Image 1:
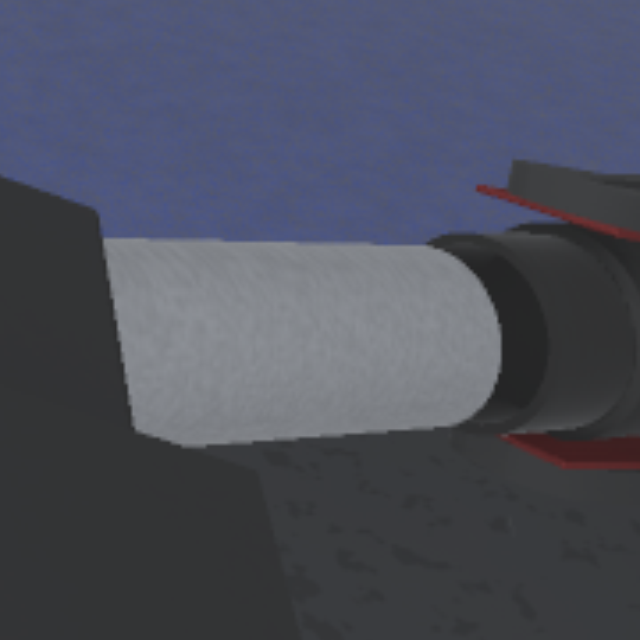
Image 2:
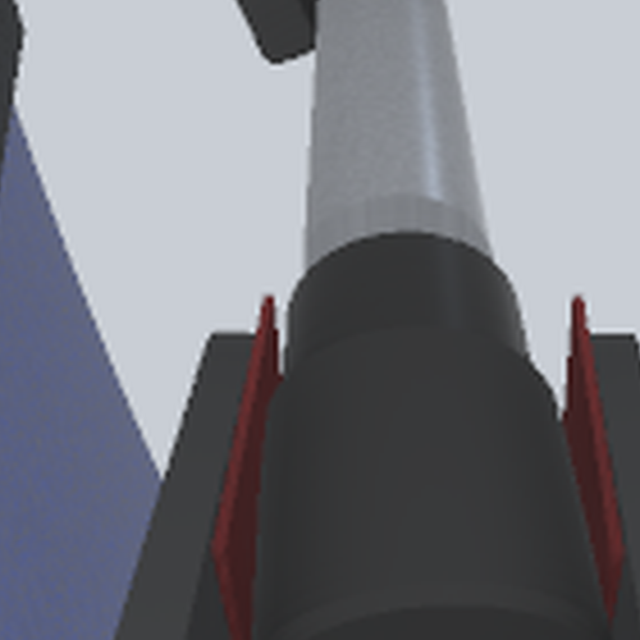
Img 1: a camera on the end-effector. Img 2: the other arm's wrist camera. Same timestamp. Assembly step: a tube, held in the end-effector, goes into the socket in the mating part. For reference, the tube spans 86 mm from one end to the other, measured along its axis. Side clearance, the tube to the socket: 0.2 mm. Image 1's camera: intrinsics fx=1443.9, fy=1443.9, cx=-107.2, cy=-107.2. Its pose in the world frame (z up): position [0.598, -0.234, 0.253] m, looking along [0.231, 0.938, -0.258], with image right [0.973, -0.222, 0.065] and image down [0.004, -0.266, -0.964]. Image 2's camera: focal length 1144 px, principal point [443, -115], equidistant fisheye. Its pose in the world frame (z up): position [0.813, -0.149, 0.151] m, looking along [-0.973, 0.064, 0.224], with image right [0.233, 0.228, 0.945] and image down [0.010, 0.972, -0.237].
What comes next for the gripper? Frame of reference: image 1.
It's lined up and straight, so push it straight in.
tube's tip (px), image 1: [424, 334]
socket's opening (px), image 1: [469, 332]
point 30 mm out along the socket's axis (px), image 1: [296, 338]
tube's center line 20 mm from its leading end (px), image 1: [307, 337]
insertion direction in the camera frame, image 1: [0.84, 0.14, 0.52]
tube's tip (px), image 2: [398, 272]
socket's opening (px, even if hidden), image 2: [403, 324]
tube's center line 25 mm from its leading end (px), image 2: [390, 150]
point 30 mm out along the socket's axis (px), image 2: [391, 167]
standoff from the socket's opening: 9 mm
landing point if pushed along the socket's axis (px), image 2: [402, 323]
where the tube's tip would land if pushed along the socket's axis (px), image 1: [470, 333]
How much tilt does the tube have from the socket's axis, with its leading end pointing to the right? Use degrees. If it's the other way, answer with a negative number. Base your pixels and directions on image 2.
0
